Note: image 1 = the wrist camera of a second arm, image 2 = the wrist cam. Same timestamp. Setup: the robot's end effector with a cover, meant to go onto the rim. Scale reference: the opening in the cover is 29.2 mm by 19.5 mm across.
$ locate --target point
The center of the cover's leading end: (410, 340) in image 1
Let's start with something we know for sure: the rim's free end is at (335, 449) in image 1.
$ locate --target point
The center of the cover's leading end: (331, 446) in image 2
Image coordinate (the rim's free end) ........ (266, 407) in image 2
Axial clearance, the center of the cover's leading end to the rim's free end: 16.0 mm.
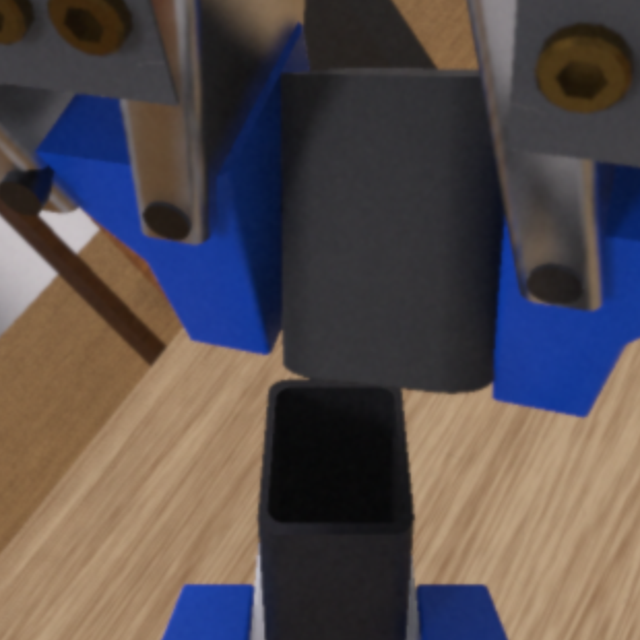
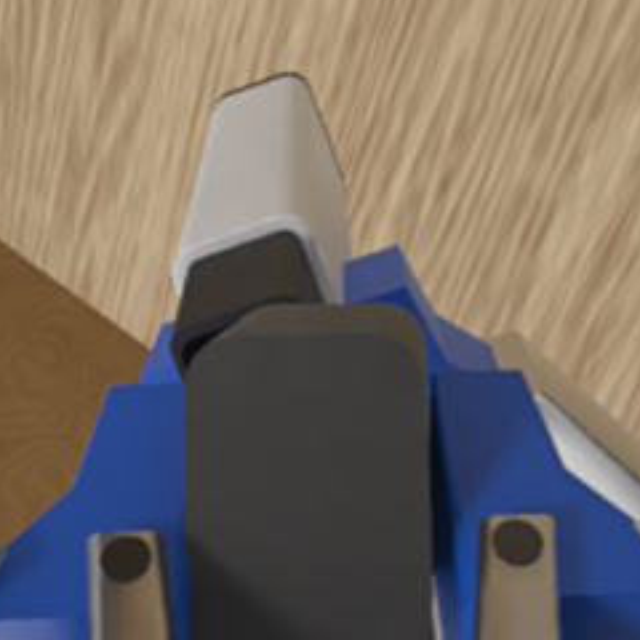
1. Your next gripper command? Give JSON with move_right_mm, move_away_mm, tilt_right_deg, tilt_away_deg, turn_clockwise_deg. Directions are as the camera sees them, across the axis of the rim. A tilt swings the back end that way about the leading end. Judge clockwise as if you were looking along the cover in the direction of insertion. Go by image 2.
{"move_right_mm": -7.8, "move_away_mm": 3.5, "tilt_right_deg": 6, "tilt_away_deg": 18, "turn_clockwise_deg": -18}
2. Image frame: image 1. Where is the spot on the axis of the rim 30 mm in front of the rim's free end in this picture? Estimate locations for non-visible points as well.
(336, 238)
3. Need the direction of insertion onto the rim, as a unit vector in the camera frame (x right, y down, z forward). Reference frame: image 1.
[0.00, 0.84, 0.55]
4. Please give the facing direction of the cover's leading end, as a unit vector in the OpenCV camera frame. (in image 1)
[-0.01, 0.97, 0.25]
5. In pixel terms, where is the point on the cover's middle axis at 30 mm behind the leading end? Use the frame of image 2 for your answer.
(306, 516)
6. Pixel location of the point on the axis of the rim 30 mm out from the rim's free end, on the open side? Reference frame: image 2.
(259, 549)
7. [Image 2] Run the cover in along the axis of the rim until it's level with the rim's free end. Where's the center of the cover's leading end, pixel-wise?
(328, 381)
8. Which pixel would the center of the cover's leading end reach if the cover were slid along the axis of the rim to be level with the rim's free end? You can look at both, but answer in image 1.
(404, 445)
